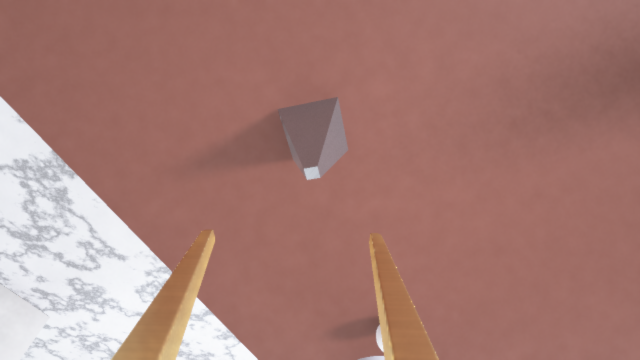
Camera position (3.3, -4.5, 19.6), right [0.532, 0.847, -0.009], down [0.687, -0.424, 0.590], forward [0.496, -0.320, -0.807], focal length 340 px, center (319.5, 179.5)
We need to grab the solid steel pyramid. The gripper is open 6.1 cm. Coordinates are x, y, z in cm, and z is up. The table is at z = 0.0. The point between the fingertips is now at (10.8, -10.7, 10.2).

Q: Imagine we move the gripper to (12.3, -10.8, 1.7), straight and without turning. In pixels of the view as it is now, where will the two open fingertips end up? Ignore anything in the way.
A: (264, 150) and (363, 152)

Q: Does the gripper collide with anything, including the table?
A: No.
